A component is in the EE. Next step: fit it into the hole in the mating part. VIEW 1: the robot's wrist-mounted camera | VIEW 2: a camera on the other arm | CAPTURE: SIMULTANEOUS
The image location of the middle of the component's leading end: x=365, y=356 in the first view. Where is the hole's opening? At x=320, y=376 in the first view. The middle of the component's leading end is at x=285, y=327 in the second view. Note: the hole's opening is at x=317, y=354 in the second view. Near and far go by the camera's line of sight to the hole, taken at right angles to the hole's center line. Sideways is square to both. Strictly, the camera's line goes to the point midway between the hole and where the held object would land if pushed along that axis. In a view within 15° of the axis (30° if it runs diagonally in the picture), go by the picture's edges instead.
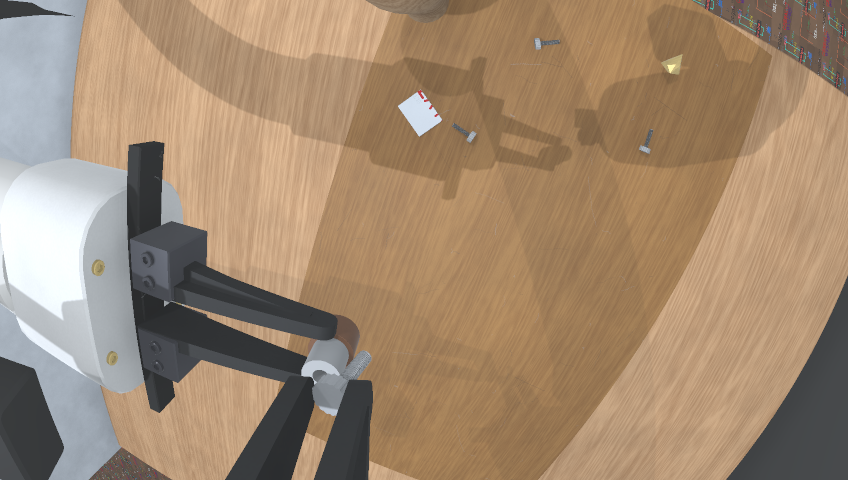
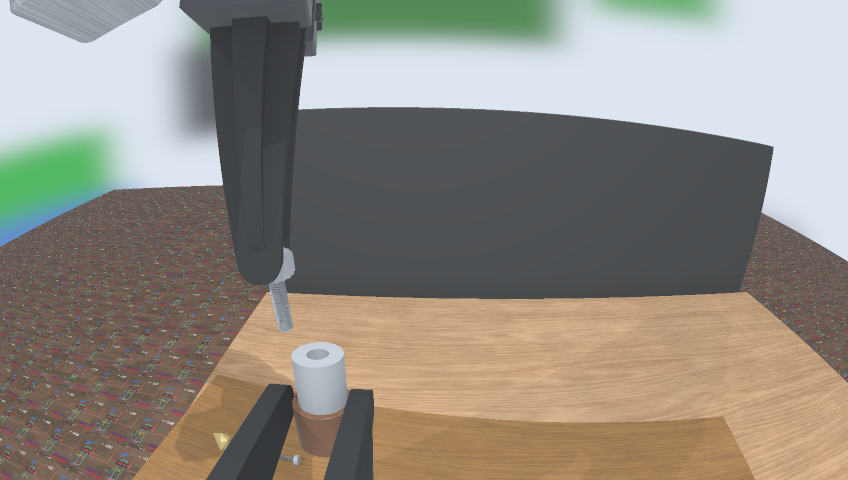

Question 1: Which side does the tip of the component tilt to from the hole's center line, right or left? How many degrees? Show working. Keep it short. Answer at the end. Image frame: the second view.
Tip at x=285, y=327
10 mm back along its center line: x=278, y=294
If it were straight, that would be at x=281, y=289
The difference has a component of 2.9 px left
At about 4.16 px/mm, that's 2.9 / 4.16 = 0.7 mm
Its tail end leans asin(0.7 / 10) = 4° that way, so its tip points right
Final answer: 4° right

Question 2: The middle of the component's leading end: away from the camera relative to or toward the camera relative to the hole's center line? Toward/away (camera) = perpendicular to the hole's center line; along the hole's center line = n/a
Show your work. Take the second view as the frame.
The second view: tip at x=285, y=327, hole at x=317, y=354
The first view: tip at x=365, y=356, hole at x=320, y=376
Let g be the gap along the axis, d the offset away from the second view's camera, and s the offset to the right in the second view
s ≈ -6.7 mm
In the second view it looks 7.2 mm out along the axis: 0.88 g + 0.48 d + 0.02 s = 7.2
In the first view it looks 8.9 mm across the axis (right is positive): 0.86 d + 0.51 s = 8.9
Solving: g = 0.5 mm, d = 14.3 mm
Final answer: away

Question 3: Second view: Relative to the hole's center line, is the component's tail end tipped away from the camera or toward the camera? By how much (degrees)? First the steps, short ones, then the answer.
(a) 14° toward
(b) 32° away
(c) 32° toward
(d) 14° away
Tip at x=285, y=327
10 mm back along its center line: x=278, y=294
If it were straight, that would be at x=281, y=289
The difference has a component of 3.6 px toward the camera
At about 1.42 px/mm, that's 3.6 / 1.42 = 2.5 mm
Its tail end leans asin(2.5 / 10) = 14° that way, so its tip points away from the camera
Final answer: a
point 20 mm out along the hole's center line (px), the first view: x=302, y=424
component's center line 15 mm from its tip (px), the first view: x=339, y=387
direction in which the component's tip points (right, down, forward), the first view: [0.29, -0.26, 0.92]
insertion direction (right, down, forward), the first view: [0.03, -0.31, 0.95]
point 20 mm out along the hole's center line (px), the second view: x=309, y=266
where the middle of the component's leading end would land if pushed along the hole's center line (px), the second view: x=286, y=329
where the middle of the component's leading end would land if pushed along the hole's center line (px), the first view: x=365, y=355
